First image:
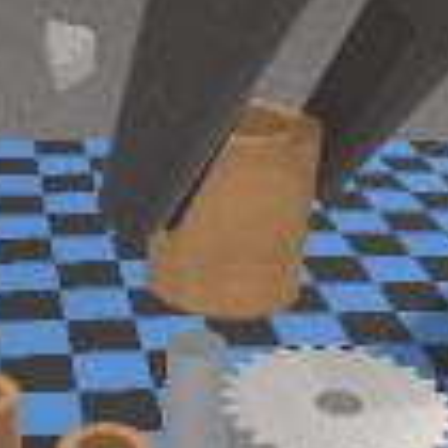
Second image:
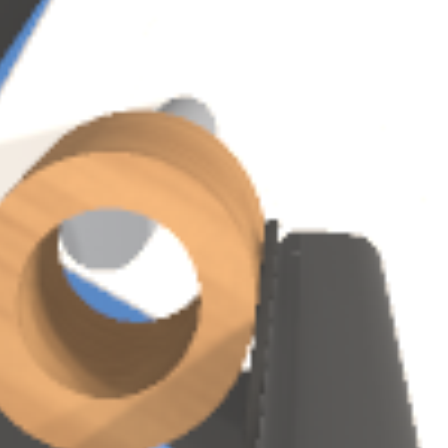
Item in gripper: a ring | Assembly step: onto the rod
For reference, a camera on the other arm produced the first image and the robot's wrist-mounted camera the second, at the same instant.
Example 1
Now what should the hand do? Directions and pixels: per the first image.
Tilt the ring's tail end 2 degrees left, pivoting on its leading end. Move the ring 2.4 mm left and 2.2 mm closer to the camera. Then push it straight on.
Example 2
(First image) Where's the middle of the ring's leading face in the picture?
[221, 284]
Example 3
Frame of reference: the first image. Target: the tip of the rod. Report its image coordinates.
[196, 342]
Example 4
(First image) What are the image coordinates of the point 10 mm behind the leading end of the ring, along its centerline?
[231, 202]
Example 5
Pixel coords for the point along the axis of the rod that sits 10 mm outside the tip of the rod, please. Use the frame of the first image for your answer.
[202, 262]
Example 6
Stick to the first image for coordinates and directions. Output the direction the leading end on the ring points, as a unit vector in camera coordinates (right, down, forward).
[-0.05, 0.83, 0.56]
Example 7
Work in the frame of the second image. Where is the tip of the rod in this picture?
[103, 223]
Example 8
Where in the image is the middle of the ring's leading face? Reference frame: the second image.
[138, 239]
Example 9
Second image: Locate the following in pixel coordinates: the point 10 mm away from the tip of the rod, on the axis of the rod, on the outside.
[84, 245]
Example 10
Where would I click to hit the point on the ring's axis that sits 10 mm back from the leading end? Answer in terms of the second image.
[124, 269]
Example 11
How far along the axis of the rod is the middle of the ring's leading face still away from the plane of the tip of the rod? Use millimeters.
6.5 mm
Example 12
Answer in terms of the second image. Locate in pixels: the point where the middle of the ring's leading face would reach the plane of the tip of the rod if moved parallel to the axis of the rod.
[148, 225]
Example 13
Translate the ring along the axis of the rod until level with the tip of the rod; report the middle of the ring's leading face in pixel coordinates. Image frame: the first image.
[217, 334]
